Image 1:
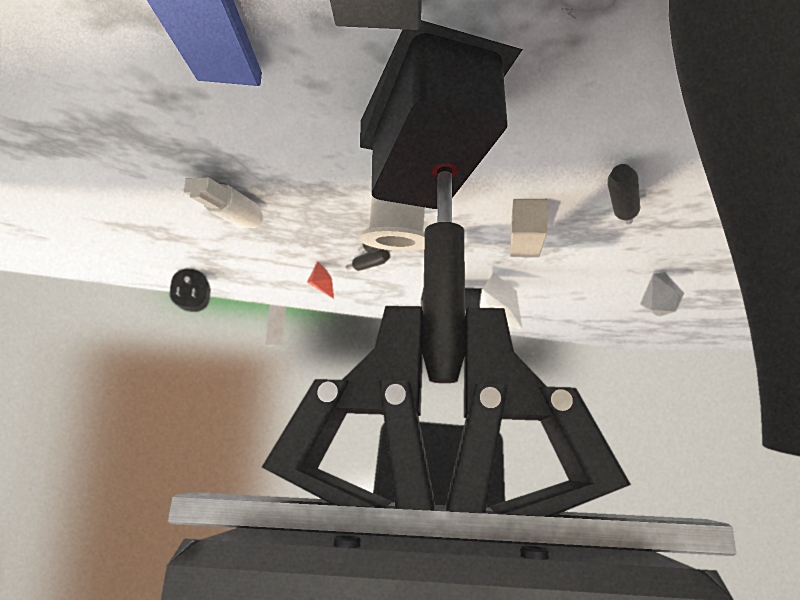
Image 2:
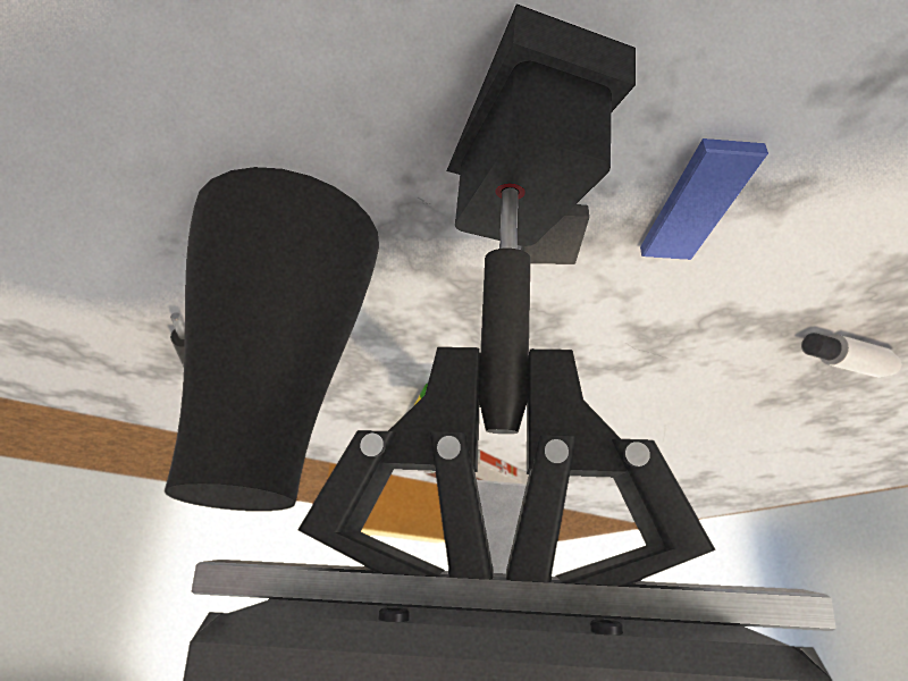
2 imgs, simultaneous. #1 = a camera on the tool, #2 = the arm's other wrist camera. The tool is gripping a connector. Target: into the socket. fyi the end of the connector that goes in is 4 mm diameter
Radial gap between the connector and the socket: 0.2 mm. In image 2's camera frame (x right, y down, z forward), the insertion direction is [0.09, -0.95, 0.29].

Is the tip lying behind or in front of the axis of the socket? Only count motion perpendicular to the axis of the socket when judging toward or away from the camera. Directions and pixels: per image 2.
in front
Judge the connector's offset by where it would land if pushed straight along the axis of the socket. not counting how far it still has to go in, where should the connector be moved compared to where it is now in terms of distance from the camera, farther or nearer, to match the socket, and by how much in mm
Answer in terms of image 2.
farther, 0.9 mm
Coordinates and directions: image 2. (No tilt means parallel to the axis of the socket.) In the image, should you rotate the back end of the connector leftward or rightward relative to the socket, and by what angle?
Leftward, 2.0°
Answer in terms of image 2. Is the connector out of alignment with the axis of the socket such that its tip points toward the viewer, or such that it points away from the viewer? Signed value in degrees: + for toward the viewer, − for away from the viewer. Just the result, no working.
-0.1
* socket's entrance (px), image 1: (444, 171)
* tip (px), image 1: (444, 173)
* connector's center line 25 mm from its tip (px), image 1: (444, 255)
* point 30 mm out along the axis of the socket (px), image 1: (448, 270)
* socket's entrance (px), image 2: (510, 192)
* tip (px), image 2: (510, 190)
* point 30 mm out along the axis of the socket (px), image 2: (501, 307)
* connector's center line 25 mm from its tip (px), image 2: (506, 286)
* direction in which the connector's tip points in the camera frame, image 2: [0.05, -0.95, 0.29]
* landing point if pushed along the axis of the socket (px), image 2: (510, 190)
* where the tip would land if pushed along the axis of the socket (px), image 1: (444, 172)
